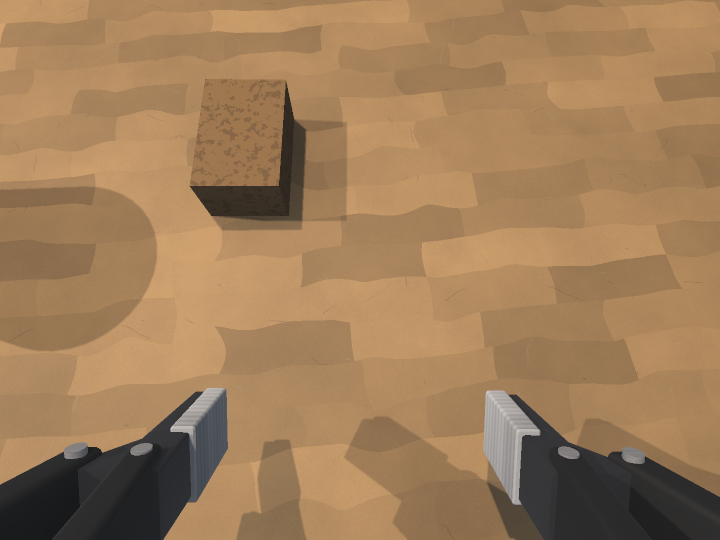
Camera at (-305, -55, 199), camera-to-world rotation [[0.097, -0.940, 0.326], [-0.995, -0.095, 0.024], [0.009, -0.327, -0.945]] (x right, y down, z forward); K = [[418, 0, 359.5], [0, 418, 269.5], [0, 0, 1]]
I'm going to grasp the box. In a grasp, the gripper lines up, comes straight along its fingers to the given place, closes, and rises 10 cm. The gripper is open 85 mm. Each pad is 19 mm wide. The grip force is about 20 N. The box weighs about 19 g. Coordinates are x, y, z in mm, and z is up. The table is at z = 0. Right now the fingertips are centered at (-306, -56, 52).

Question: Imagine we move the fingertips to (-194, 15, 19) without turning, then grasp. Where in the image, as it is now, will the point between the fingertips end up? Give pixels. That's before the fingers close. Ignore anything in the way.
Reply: (236, 164)

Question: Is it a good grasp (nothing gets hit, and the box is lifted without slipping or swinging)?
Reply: Yes.

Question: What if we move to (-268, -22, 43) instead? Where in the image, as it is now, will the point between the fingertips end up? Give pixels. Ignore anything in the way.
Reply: (277, 303)

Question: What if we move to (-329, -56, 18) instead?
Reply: (350, 481)

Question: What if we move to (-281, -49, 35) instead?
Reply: (346, 347)

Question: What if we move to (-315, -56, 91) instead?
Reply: (352, 461)

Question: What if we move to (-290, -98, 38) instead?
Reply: (473, 383)

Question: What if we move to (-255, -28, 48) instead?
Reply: (297, 270)
